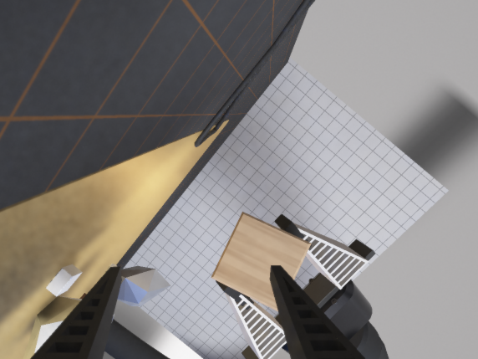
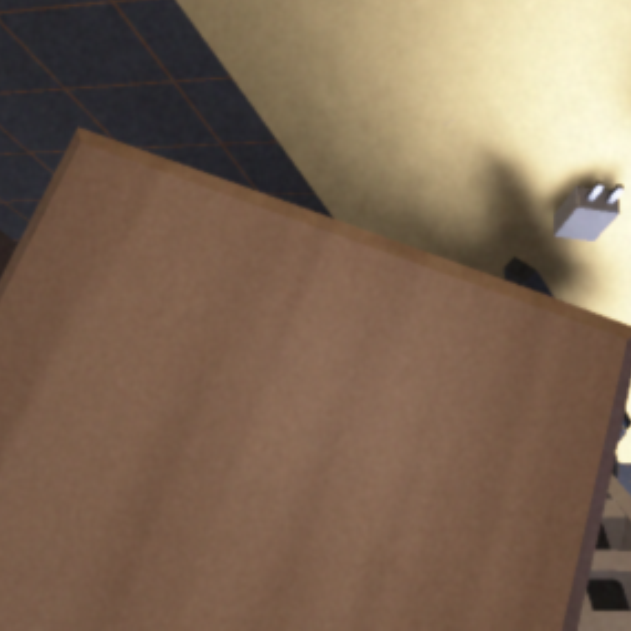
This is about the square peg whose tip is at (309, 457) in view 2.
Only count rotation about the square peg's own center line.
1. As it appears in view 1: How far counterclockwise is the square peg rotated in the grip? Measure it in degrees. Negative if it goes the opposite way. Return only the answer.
19
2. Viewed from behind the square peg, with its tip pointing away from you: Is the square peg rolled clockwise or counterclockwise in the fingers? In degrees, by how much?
clockwise, 19°
